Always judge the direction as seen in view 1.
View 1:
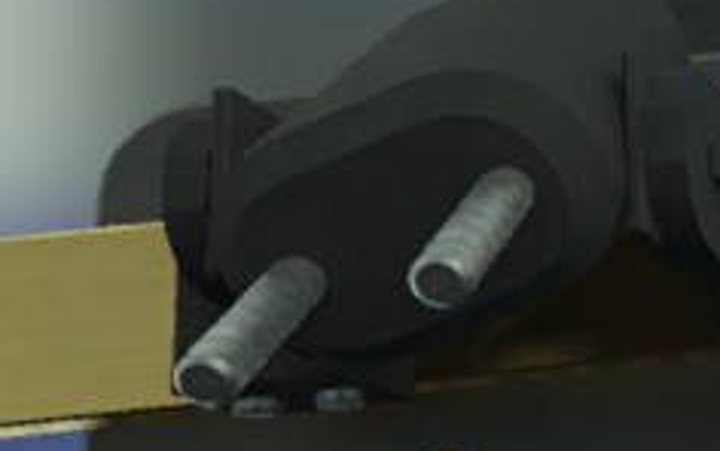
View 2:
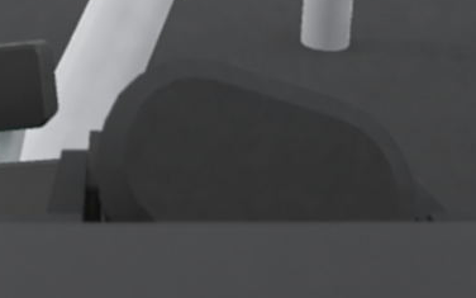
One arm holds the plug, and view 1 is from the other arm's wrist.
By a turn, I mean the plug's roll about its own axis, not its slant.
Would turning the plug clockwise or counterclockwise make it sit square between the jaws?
clockwise
